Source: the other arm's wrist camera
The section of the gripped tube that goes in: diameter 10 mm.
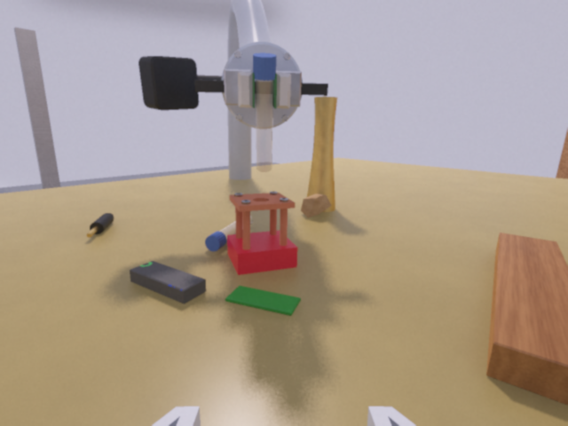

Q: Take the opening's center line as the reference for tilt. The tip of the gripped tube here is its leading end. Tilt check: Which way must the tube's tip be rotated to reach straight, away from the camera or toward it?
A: The tip must be rotated 20° toward the camera.

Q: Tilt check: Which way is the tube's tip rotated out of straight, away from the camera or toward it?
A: The tip is rotated 20° away from the camera.

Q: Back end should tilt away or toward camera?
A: away

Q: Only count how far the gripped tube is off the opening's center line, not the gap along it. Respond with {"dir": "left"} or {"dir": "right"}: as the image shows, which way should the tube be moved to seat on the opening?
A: {"dir": "left"}

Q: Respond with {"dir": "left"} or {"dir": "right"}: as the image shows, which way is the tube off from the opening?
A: {"dir": "right"}
